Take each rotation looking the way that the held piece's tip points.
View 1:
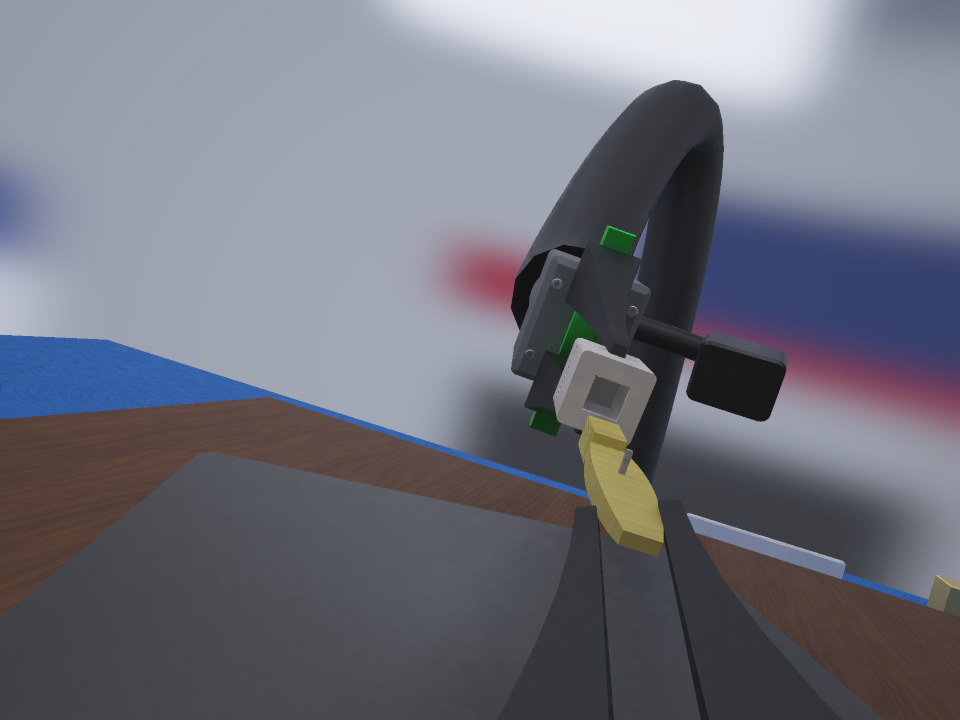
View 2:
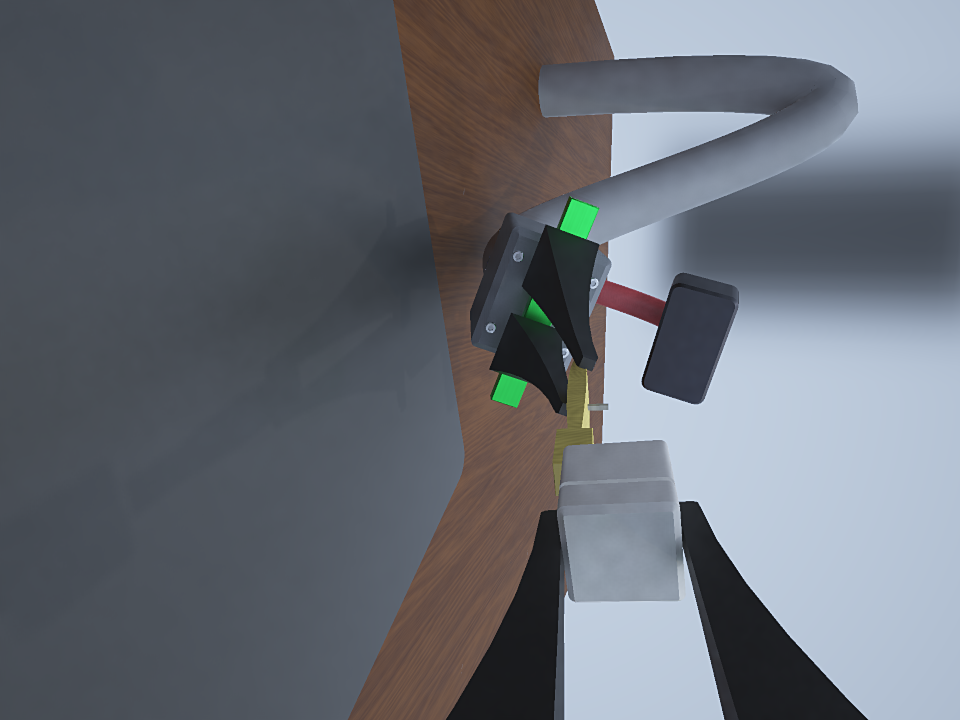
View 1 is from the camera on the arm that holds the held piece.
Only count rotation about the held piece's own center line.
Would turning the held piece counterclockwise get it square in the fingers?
Yes
